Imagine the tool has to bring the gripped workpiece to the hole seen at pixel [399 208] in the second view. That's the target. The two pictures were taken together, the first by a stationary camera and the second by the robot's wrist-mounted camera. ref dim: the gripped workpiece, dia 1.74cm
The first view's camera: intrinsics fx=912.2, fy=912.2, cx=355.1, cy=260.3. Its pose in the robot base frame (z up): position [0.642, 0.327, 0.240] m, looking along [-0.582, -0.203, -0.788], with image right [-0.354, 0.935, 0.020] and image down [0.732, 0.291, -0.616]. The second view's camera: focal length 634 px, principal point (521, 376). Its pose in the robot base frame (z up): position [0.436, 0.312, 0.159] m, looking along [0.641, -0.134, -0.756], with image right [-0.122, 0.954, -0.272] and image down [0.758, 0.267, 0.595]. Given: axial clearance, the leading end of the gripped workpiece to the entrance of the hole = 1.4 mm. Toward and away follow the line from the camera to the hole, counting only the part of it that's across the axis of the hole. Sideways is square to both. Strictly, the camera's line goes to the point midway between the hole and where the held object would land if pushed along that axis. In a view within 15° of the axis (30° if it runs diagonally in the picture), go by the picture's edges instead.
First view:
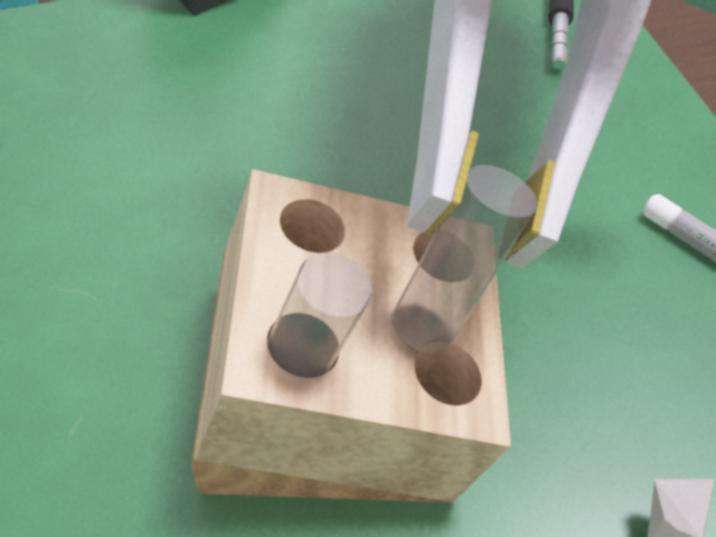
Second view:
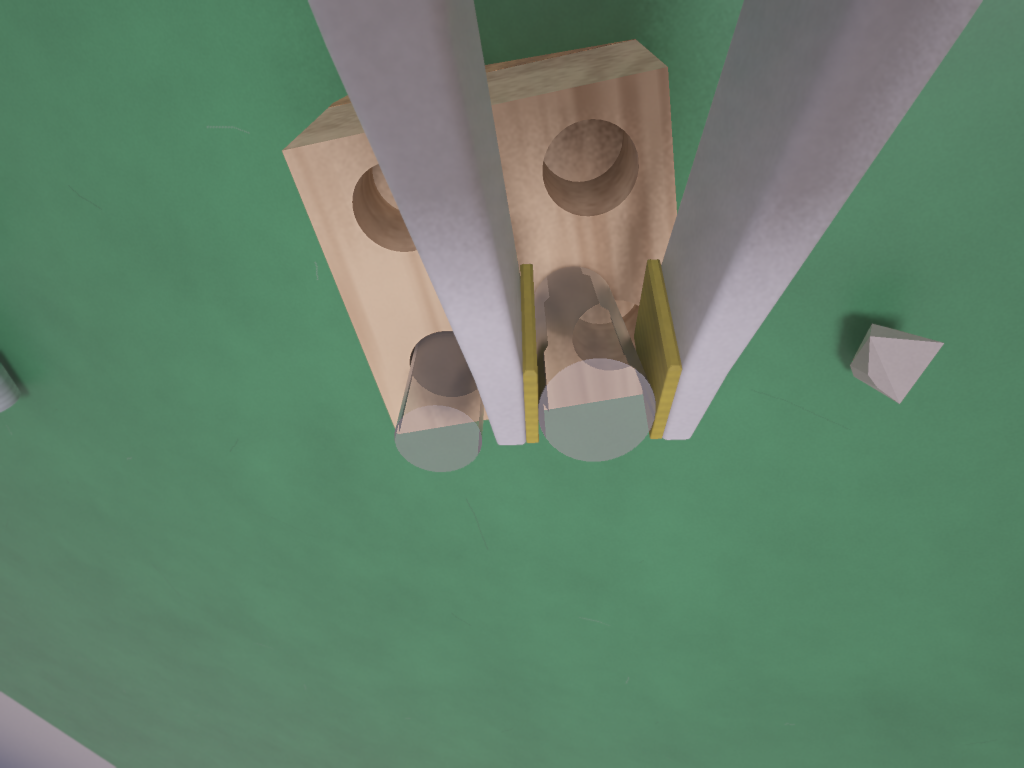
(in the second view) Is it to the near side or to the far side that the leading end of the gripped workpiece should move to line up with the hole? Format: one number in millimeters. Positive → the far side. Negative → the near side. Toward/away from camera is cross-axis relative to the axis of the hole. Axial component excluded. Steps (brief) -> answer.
The second view: tip at (572, 304), hole at (399, 208)
The first view: tip at (421, 329), hole at (312, 225)
Let g be the gap along the axis, d the offset away from the second view's camera, and s the offset to the right in the second view
s ≈ 37.3 mm
In the second view it looks 2.7 mm out along the axis: 0.38 g + 0.86 d - 0.34 s = 2.7
In the first view it looks -13.1 mm out along the axis: 0.67 g - 0.75 d - 0.03 s = -13.1
Solving: g = 1.4 mm, d = 17.3 mm
So: -17.3
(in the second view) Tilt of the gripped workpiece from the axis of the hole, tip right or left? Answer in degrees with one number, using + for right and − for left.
+1
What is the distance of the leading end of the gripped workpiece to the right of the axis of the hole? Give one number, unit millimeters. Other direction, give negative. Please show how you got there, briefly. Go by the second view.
Tip at (572, 304), hole at (399, 208)
Gap along the axis ≈ 1.4 mm
Pushed straight in, it lands at (572, 301)
Its miss has a component of 178.8 px right
Scale that way ≈ 4.8 px/mm
Offset = 178.8 / 4.8 = 37.3 mm
So: +37.3
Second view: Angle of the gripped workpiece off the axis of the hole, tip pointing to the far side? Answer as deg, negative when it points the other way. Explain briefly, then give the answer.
If it were straight, the gripped workpiece would be seen about 29° from end-on
It's seen about 20° from end-on
Its tail end leans 29 - 20 = 9° to the near side, so its tip points to the far side
So: +9
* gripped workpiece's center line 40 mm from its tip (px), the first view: (486, 217)
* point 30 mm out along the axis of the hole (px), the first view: (345, 151)
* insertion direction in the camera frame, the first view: [-0.31, 0.58, 0.76]
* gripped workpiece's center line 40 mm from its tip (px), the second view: (591, 386)
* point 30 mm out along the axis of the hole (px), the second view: (371, 274)
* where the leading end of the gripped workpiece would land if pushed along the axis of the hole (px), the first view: (419, 331)
